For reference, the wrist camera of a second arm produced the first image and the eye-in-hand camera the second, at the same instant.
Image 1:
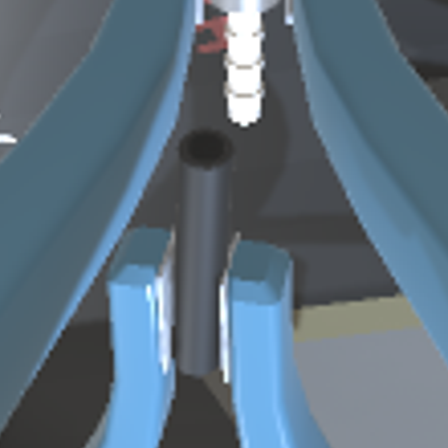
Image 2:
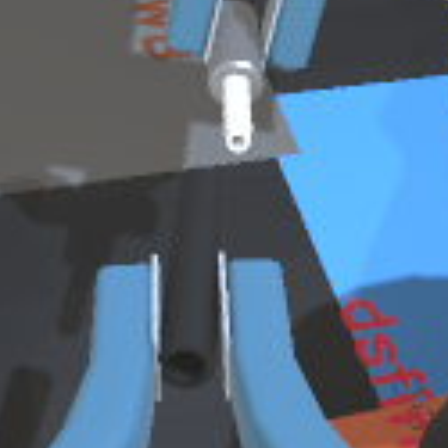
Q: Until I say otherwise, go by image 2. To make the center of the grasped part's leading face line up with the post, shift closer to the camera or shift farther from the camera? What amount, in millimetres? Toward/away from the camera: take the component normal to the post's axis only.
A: 2.2 mm closer
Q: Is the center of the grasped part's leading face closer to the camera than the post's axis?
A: no
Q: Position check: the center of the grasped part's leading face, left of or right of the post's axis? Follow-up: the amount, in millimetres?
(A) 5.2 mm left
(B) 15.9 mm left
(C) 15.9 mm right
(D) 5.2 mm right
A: A
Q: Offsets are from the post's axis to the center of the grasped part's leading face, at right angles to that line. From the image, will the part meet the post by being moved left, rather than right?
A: No
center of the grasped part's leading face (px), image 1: (206, 147)
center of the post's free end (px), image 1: (244, 113)
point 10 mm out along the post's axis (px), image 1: (244, 182)
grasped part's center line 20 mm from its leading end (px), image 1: (200, 270)
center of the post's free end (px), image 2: (238, 142)
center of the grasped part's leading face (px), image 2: (202, 185)
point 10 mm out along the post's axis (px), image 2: (240, 181)
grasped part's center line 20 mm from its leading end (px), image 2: (193, 281)
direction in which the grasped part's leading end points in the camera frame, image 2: [0.05, -0.50, 0.87]
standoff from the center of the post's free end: 7.6 mm
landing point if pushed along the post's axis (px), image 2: (202, 155)
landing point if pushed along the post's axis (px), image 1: (205, 95)
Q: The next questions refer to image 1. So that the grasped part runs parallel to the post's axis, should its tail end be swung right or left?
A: right
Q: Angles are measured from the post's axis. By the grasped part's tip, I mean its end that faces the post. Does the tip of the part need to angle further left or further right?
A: Further left
